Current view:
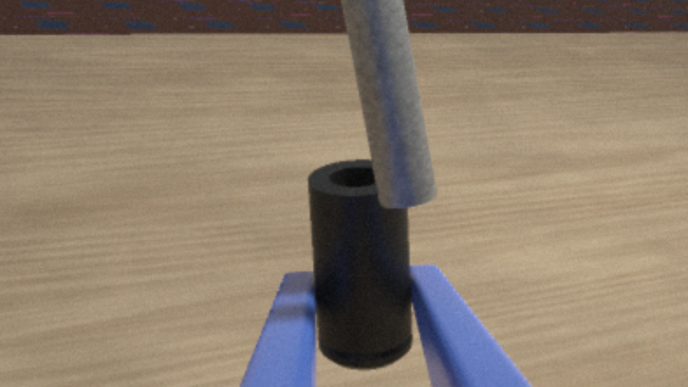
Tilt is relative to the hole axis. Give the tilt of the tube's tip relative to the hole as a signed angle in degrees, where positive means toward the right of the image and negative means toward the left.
+8°

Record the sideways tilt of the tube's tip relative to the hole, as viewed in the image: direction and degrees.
Right, 8°

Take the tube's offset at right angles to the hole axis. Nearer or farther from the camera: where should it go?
farther

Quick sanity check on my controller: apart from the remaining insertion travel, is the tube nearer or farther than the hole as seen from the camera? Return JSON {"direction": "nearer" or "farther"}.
{"direction": "nearer"}

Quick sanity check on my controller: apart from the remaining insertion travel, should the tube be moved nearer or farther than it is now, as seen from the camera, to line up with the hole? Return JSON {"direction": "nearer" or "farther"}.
{"direction": "farther"}

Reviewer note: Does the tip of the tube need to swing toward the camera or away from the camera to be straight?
The tip needs to swing 4° away from the camera.

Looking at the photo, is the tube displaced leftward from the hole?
No

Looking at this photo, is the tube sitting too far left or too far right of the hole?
It's sitting too far right.
